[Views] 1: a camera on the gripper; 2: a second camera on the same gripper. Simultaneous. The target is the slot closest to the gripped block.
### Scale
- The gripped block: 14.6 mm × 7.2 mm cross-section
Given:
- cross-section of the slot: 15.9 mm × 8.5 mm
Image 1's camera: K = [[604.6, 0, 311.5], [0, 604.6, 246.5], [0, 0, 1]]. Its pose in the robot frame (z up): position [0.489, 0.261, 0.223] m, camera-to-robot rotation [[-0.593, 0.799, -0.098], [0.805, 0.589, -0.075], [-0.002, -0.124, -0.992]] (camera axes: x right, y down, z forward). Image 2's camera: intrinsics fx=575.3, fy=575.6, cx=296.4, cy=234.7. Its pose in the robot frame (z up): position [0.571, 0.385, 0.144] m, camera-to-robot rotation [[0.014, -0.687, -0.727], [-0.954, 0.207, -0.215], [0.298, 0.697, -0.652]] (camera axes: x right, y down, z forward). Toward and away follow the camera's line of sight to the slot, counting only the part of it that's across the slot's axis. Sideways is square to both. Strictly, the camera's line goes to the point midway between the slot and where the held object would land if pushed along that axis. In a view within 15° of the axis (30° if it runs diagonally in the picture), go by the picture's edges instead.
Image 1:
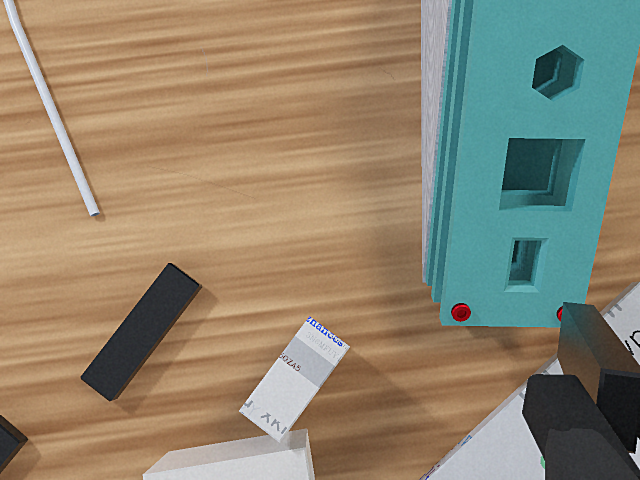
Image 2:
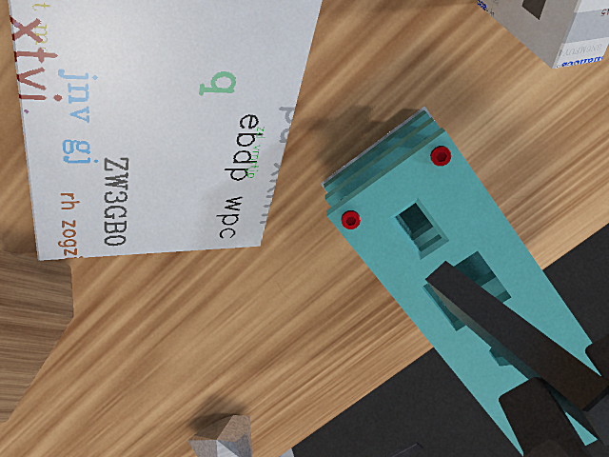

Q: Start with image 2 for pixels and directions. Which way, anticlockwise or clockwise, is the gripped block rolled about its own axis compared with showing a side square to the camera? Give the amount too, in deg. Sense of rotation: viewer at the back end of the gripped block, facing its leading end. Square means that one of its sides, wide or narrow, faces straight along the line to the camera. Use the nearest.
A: 10.3° clockwise
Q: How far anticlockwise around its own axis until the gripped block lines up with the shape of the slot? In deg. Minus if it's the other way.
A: 0.0
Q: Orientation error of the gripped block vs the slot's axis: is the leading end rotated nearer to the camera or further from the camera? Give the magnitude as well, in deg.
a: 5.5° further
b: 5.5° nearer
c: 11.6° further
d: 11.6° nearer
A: d
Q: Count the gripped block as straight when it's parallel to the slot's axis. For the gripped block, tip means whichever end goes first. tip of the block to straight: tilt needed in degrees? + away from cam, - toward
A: +11.6°
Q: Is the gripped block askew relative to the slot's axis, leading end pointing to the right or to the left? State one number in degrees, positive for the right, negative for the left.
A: -17.6
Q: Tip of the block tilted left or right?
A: Left
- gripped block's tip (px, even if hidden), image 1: [574, 330]
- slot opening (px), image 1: [526, 265]
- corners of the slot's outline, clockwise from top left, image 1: [516, 242], [543, 242], [535, 288], [509, 287]
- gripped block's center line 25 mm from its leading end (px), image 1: [590, 360]
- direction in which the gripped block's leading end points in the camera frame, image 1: [0.27, -0.13, 0.95]
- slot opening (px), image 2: [419, 229]
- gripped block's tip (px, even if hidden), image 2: [446, 285]
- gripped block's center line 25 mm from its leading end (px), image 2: [508, 335]
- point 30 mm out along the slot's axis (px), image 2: [438, 269]
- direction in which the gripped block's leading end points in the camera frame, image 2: [-0.35, -0.39, 0.85]
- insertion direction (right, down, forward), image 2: [0.01, -0.39, 0.92]
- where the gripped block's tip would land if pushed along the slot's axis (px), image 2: [418, 228]
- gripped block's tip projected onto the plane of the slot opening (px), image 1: [526, 266]
